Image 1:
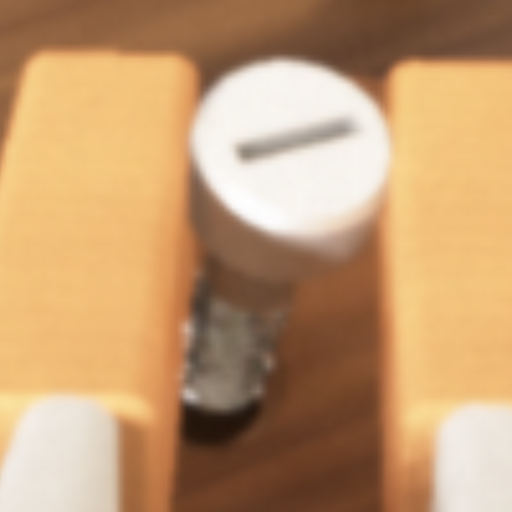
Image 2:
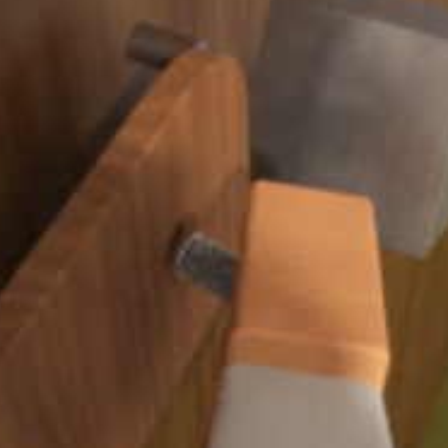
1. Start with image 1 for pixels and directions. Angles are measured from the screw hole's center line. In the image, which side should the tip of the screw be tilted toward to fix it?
Right

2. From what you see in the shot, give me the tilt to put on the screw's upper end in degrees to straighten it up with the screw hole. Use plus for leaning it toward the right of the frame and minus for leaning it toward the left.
-11°

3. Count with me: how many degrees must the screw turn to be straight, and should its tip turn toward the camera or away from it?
2 degrees, toward the camera.
